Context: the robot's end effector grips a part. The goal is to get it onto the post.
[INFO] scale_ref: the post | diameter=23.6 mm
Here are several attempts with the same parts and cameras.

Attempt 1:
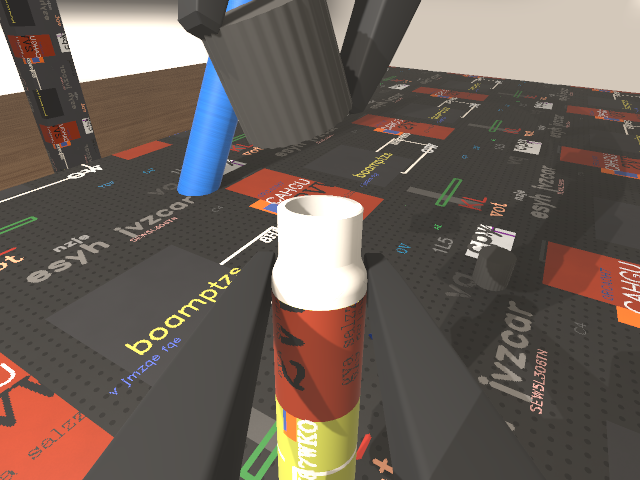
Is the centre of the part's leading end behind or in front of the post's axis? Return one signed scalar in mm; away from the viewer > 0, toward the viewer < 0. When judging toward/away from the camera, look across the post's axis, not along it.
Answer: 3.8

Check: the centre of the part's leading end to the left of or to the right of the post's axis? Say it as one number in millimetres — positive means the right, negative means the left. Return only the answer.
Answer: -5.8

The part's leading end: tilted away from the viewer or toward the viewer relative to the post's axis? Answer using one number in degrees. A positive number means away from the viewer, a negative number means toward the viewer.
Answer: 18

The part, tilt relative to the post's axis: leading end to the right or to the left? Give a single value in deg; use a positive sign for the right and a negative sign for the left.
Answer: 18

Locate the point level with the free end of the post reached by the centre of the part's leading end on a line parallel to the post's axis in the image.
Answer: (299, 201)

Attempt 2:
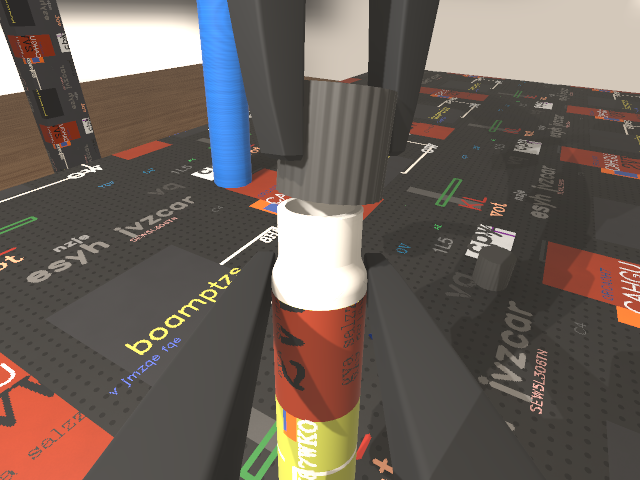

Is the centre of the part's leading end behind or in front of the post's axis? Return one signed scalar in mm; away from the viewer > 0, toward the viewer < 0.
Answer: 1.2

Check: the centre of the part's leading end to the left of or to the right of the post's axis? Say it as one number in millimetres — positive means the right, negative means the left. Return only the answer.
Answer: 2.3

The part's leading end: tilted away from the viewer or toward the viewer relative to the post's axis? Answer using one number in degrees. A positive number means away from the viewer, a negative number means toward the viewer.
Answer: -3

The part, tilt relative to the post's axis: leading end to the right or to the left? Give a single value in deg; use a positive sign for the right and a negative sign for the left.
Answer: -5

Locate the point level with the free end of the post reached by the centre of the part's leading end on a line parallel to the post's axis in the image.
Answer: (328, 204)

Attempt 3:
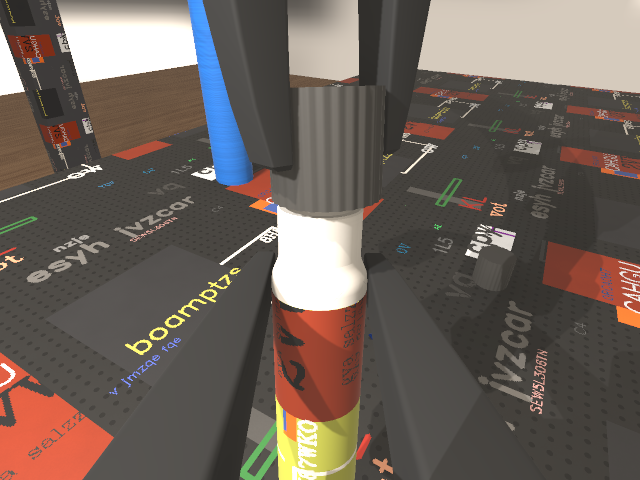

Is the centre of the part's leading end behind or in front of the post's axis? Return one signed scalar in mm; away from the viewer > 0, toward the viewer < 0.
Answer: -2.3

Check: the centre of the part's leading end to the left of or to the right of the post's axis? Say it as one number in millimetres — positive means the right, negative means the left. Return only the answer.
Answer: 1.6

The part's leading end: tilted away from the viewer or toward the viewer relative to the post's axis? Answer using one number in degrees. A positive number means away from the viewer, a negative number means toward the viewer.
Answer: 0

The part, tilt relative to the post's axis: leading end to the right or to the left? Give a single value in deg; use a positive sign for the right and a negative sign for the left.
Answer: 2

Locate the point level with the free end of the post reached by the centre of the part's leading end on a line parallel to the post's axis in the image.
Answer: (326, 208)

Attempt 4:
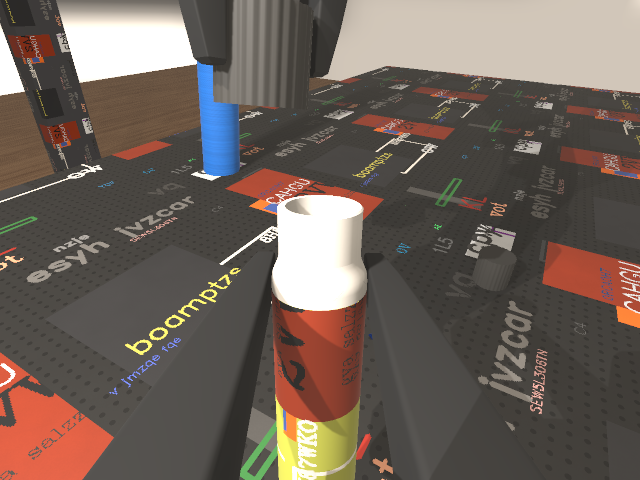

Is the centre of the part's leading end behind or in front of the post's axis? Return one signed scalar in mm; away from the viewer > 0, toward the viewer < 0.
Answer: 27.1

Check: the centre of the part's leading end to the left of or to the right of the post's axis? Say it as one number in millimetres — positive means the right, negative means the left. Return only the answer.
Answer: -16.7

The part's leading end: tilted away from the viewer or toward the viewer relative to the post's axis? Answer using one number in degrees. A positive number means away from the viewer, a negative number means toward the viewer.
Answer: -2

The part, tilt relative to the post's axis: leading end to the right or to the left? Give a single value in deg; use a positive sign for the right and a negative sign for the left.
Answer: -4

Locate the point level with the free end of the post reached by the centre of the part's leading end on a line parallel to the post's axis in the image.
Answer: (264, 183)

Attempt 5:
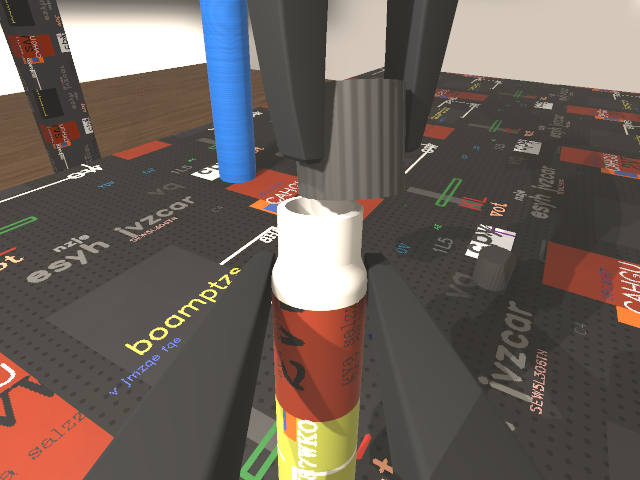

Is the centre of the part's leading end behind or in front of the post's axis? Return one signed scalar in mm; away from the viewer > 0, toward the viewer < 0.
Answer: 2.4

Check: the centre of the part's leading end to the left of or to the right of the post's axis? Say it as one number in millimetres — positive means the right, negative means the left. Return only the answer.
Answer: 8.3

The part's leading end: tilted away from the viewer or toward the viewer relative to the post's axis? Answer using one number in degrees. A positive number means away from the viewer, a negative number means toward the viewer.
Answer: -6

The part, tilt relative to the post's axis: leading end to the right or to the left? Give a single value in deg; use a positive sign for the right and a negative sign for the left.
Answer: 4

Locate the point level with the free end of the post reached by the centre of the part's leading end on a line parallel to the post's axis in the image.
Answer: (350, 203)

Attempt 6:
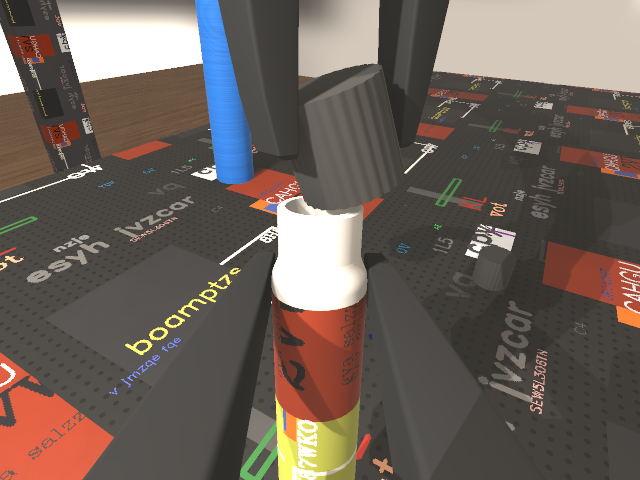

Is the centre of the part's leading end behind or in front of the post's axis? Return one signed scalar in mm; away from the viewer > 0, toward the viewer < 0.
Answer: 4.9

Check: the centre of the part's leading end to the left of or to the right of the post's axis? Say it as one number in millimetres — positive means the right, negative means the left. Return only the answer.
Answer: 8.8

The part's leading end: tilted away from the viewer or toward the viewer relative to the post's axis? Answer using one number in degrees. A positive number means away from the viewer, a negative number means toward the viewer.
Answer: 12

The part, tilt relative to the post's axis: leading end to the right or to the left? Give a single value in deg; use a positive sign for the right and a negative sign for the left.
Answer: 18

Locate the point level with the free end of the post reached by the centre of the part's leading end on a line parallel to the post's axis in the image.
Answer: (351, 201)
